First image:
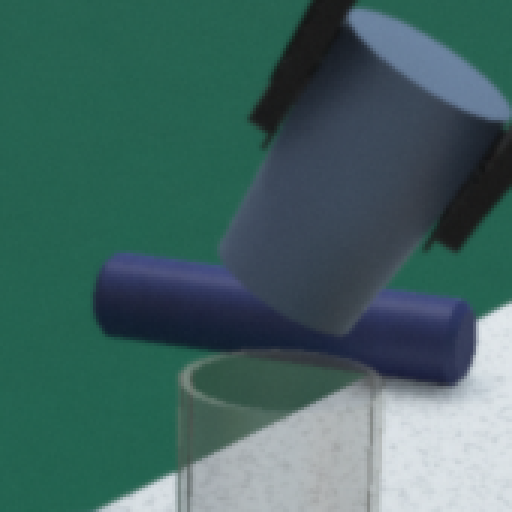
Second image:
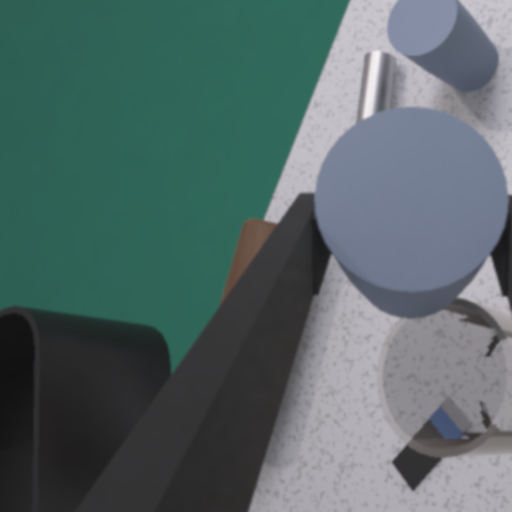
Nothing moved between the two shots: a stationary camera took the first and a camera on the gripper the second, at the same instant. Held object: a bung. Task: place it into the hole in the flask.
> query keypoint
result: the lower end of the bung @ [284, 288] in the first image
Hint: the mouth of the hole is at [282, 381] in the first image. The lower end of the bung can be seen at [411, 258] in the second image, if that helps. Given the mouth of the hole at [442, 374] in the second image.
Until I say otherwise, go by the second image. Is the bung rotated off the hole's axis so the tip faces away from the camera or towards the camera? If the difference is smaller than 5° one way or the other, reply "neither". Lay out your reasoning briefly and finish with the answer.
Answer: Tip at [411, 258]
30 mm back along its center line: [411, 214]
If it were straight, that would be at [315, 223]
The difference has a component of 75.4 px towards the camera
At about 5.28 px/mm, that's 75.4 / 5.28 = 14.3 mm
Its back end leans asin(14.3 / 30) = 28° that way, so its tip points away from the camera
=> Away

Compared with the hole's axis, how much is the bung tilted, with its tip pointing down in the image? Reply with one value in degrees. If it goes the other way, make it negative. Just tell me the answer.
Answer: 9

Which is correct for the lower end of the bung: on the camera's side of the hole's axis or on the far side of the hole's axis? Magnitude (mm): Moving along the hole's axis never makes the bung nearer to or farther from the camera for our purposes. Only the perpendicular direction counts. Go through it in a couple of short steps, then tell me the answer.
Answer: The second image: tip at [411, 258], hole at [442, 374]
The first image: tip at [284, 288], hole at [282, 381]
Let g be the gap along the axis, d the offset away from the second image's camera, and s the offset downward in the second image
s ≈ -19.1 mm
In the second image it looks 8.3 mm out along the axis: 0.47 g + 0.88 d + 0.12 s = 8.3
In the first image it looks 13.3 mm out along the axis: 0.95 g + 0.12 d - 0.28 s = 13.3
Solving: g = 7.3 mm, d = 8.1 mm
=> Far side, 8.1 mm

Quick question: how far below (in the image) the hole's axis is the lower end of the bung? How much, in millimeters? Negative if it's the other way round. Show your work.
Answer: Tip at [411, 258], hole at [442, 374]
Gap along the axis ≈ 7.3 mm
Pushed straight in, it lands at [429, 265]
Its miss has a component of 102.2 px up in the image
Scale that way ≈ 5.35 px/mm
Offset = 102.2 / 5.35 = 19.1 mm
=> -19.1
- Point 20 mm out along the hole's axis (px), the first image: [286, 243]
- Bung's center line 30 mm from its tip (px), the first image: [395, 119]
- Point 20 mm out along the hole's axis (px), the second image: [385, 367]
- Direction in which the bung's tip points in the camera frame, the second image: [-0.03, 0.35, 0.94]
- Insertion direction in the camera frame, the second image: [0.48, 0.29, 0.83]
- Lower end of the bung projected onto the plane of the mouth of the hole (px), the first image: [283, 336]
